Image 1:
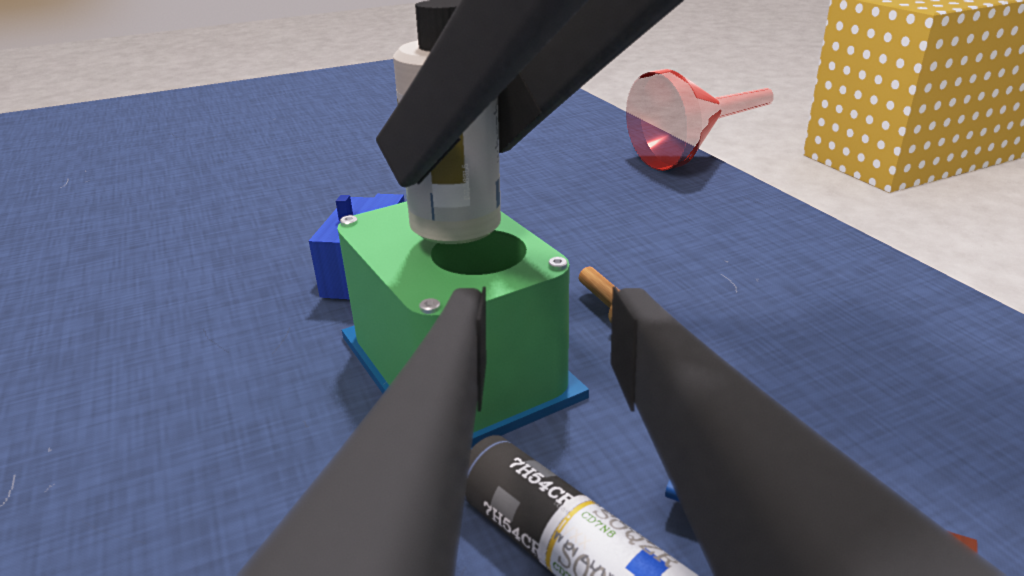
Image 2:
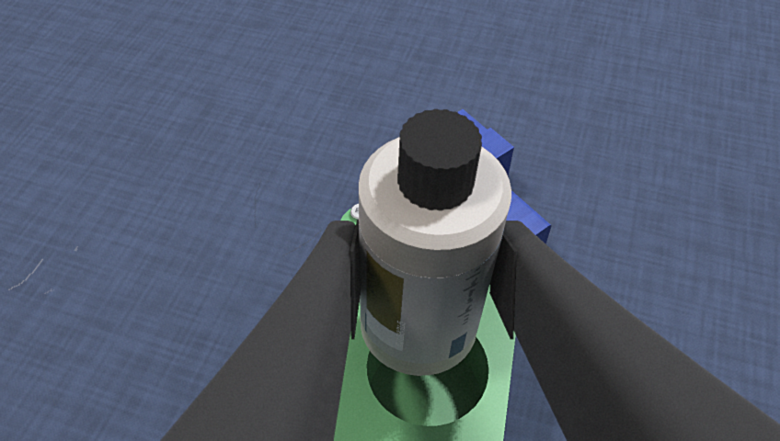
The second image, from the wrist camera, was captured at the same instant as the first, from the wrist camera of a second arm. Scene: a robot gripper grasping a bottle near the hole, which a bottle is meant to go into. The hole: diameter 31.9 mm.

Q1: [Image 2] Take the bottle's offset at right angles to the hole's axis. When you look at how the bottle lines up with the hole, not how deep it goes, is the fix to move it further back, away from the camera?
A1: No
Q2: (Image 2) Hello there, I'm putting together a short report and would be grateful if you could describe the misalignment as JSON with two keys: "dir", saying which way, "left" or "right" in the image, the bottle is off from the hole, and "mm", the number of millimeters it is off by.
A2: {"dir": "left", "mm": 3.3}
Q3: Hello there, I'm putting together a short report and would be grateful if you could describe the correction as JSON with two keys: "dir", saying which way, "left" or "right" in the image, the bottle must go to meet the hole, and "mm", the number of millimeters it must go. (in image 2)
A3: {"dir": "right", "mm": 3.3}
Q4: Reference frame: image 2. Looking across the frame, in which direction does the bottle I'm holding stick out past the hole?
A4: To the left.
